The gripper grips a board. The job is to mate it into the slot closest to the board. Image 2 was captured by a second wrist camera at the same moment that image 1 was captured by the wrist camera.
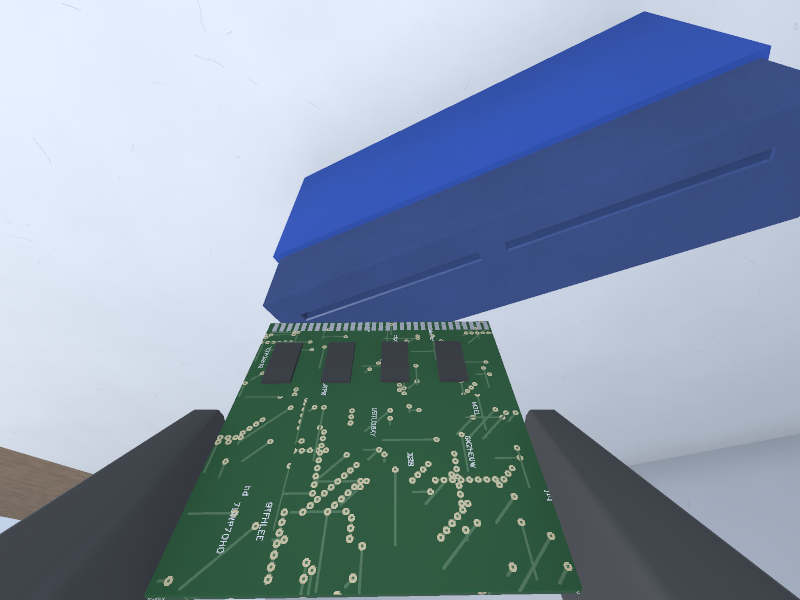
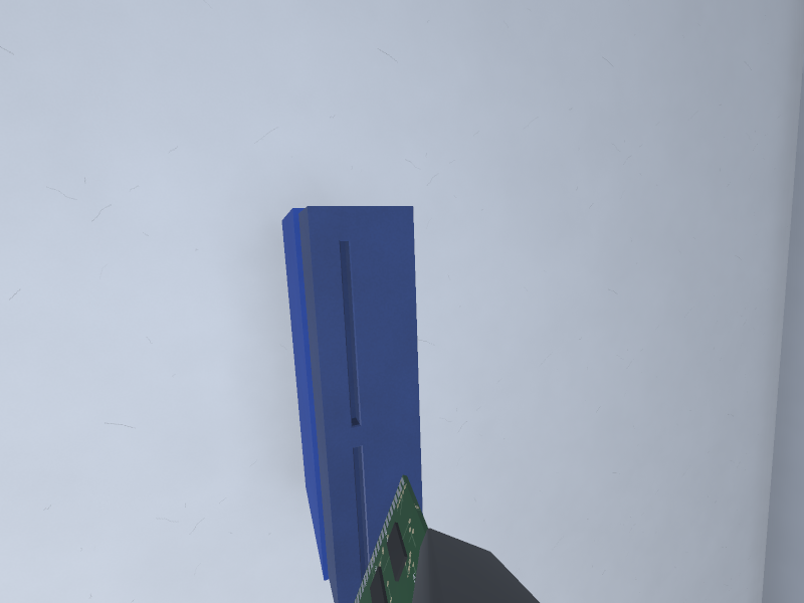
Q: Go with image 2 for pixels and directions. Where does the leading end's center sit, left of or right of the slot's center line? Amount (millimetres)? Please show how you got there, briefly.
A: Leading end at (370, 565), slot at (362, 527)
Gap along the axis ≈ 16.6 mm
Pushed straight in, it lands at (357, 529)
Its miss has a component of 5.6 px left
Scale that way ≈ 2.87 px/mm
Offset = 5.6 / 2.87 = 2.0 mm
So: Left, 2.0 mm
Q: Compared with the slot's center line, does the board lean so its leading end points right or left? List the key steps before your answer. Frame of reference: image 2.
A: Leading end at (370, 565)
10 mm back along its center line: (374, 591)
If it were straight, that would be at (379, 592)
The difference has a component of 5.0 px left
At about 3.59 px/mm, that's 5.0 / 3.59 = 1.4 mm
Its back end leans asin(1.4 / 10) = 8° that way, so its leading end points right
So: Right
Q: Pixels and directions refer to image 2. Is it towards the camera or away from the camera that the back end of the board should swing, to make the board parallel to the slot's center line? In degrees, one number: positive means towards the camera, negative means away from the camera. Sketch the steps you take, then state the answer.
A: Leading end at (370, 565)
10 mm back along its center line: (374, 591)
If it were straight, that would be at (379, 592)
The difference has a component of 3.2 px towards the camera
At about 2.62 px/mm, that's 3.2 / 2.62 = 1.2 mm
Its back end leans asin(1.2 / 10) = 7° that way, so its leading end points away from the camera
So: -7
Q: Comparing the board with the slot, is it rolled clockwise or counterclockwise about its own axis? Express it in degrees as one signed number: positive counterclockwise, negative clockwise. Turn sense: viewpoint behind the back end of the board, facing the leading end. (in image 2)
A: -25
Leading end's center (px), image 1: (379, 323)
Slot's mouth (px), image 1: (384, 289)
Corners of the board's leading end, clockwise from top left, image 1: (274, 322), (484, 320), (483, 325), (275, 326)
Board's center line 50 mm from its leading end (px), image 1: (370, 498)
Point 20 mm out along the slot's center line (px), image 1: (382, 336)
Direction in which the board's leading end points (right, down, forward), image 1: [-0.01, -0.56, 0.83]
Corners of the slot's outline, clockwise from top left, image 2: (353, 448), (361, 446), (370, 599), (363, 602)
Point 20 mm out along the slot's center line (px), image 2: (379, 571)
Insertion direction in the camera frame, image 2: [-0.37, -0.14, 0.92]
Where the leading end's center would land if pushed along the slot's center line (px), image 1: (381, 285)
